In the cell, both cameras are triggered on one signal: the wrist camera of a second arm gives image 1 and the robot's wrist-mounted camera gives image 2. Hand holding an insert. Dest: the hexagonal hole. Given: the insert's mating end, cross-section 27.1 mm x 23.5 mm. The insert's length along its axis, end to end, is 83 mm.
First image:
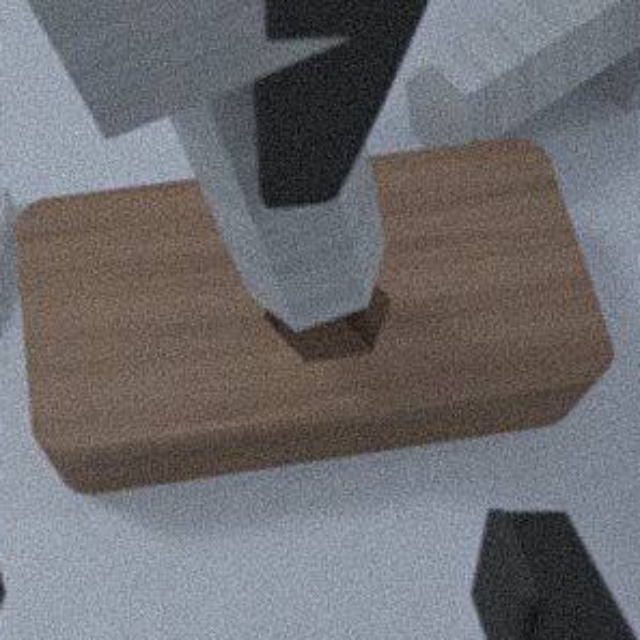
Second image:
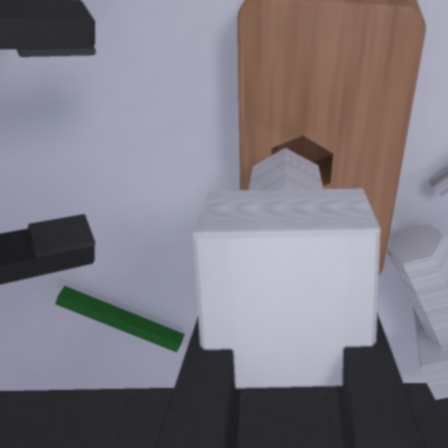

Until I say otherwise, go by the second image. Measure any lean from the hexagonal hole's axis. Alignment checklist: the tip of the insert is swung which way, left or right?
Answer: left
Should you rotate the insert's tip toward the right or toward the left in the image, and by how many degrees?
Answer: Toward the right, 5°
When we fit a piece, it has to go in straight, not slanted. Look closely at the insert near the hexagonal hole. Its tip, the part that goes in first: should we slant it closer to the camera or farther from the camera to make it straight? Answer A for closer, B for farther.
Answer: A
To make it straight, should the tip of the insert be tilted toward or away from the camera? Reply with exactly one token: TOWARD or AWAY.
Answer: TOWARD
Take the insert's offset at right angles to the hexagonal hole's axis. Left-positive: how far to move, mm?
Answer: -4.6 mm
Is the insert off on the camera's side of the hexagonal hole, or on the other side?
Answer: the camera's side
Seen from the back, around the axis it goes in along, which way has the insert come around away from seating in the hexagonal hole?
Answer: Counterclockwise
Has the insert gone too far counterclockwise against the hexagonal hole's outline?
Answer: Yes
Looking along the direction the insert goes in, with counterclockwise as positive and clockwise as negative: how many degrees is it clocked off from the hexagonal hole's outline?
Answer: 4°
